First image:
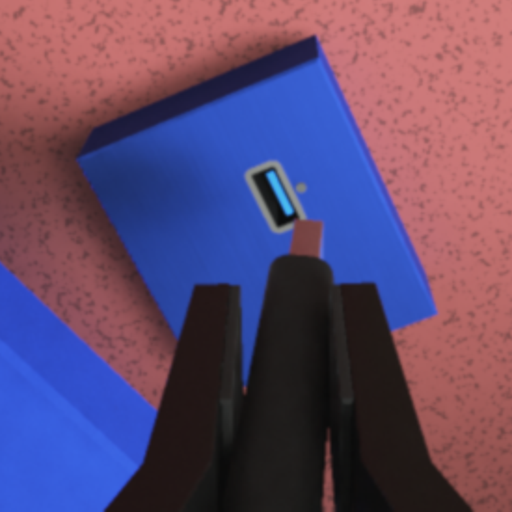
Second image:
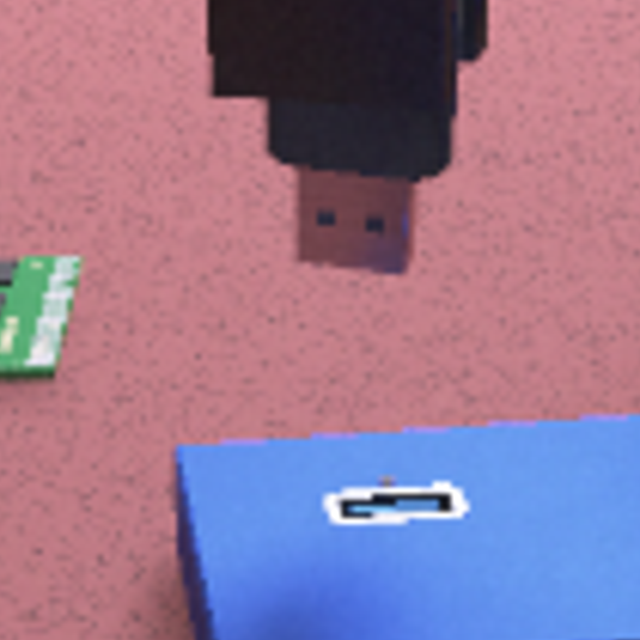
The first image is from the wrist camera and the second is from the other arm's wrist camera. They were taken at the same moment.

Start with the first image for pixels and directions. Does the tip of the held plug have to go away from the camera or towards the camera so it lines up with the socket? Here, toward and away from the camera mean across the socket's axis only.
Away

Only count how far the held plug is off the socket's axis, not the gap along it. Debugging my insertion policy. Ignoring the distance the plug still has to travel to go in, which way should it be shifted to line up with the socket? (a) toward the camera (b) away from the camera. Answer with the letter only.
b

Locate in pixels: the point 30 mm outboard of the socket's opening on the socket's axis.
(274, 305)

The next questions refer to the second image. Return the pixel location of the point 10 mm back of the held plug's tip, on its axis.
(357, 174)

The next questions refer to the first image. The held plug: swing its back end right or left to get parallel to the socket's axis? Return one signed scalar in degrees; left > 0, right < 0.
-7

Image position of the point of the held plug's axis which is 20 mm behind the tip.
(295, 354)

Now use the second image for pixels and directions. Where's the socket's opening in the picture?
(395, 504)

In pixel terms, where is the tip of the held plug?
(354, 260)

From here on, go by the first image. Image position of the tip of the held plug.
(308, 251)

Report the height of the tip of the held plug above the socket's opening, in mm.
25.6

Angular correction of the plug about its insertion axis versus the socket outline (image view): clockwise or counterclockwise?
counterclockwise

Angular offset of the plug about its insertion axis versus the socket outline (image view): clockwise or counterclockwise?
clockwise

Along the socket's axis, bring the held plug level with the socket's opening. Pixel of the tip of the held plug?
(303, 168)

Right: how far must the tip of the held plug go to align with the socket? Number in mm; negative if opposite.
-5.5

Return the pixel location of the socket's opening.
(275, 197)

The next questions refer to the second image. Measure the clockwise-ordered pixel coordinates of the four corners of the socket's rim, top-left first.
(334, 498), (448, 490), (457, 511), (341, 519)

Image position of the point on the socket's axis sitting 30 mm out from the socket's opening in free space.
(399, 242)

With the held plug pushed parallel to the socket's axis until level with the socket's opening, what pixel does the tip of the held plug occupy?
(353, 476)

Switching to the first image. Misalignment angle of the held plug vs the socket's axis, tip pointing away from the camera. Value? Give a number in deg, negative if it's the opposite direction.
-3
